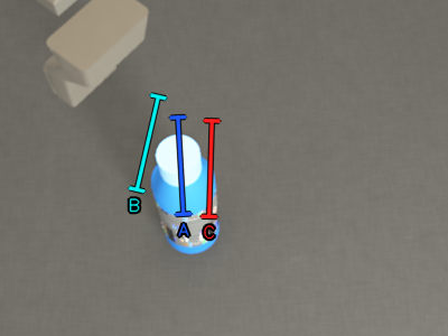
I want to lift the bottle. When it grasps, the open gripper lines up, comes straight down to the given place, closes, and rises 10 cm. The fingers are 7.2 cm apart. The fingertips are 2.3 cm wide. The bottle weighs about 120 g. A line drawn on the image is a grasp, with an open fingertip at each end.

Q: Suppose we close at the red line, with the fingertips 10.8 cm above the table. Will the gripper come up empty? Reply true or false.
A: true
